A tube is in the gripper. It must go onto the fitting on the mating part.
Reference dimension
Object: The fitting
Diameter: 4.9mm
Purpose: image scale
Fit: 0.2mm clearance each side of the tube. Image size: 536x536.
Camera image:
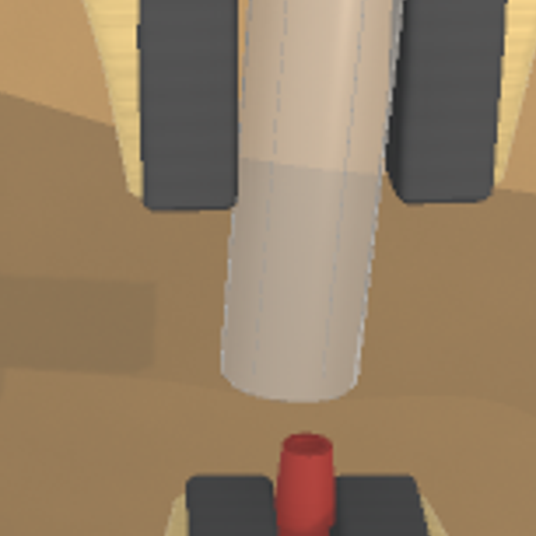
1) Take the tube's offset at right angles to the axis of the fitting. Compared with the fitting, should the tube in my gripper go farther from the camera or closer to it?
It should go closer to the camera.

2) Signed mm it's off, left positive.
1.7 mm

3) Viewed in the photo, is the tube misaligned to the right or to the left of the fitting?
Left
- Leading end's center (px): (288, 376)
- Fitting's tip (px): (307, 444)
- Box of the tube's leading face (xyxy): [220, 349, 356, 404]
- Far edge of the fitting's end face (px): (308, 433)
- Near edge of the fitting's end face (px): (307, 456)
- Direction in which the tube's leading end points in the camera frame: [-0.05, 0.88, 0.46]
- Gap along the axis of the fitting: 4.1 mm
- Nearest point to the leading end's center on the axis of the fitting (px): (310, 395)
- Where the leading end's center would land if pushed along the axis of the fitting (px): (286, 424)
